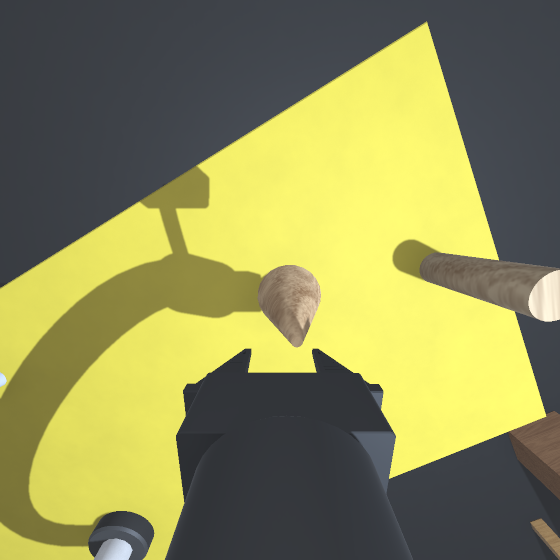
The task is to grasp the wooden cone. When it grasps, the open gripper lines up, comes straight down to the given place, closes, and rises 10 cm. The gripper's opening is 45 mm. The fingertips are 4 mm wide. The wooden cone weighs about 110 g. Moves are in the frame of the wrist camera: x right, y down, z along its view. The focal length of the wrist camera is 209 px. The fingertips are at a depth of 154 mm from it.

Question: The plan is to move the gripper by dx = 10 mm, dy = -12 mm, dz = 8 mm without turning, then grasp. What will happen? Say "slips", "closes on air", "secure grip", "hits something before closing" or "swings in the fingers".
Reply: secure grip

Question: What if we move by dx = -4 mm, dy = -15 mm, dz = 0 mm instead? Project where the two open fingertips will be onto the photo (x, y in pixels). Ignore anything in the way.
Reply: (245, 330) and (306, 330)

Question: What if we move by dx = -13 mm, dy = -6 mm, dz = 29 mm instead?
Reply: (241, 332) and (292, 332)
